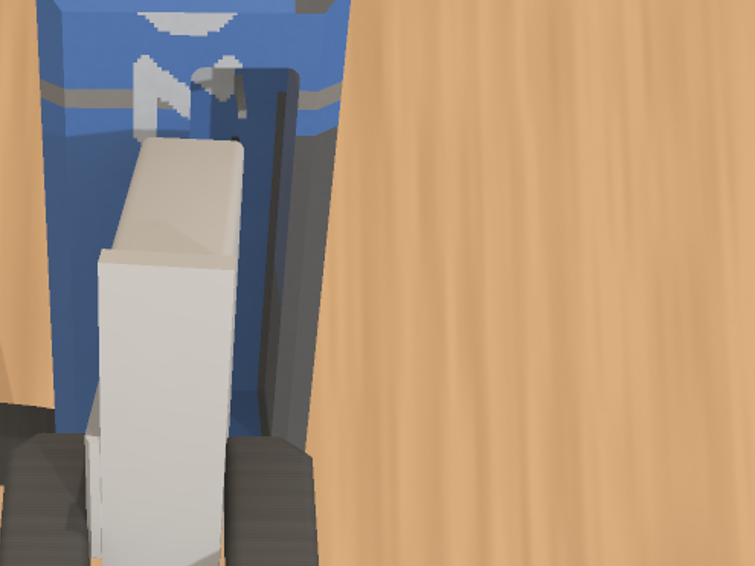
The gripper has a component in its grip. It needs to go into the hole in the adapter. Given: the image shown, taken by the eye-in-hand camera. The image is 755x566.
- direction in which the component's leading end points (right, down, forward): [0.12, -0.53, 0.84]
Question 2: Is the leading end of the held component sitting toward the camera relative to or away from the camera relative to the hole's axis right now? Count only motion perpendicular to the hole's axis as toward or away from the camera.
away
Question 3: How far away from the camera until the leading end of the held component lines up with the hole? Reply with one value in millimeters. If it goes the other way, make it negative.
-4.6
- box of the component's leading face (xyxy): [139, 135, 244, 509]
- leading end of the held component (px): [187, 339]
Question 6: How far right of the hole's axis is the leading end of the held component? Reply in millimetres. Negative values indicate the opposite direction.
-4.6
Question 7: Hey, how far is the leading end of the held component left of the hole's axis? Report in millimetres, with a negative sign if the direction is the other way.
4.6
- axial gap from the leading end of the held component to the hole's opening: 3.0 mm
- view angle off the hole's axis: 31°
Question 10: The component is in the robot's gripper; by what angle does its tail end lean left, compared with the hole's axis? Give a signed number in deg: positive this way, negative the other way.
5
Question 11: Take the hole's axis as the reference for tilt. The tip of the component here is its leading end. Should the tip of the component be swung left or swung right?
It should be swung left.
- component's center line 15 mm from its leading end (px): [172, 435]
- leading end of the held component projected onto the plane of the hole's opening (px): [186, 321]
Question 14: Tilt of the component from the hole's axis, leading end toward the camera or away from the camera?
away
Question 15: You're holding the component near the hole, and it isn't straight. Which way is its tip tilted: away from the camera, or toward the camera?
away
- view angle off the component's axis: 32°
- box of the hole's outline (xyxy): [180, 67, 301, 447]
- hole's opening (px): [234, 276]
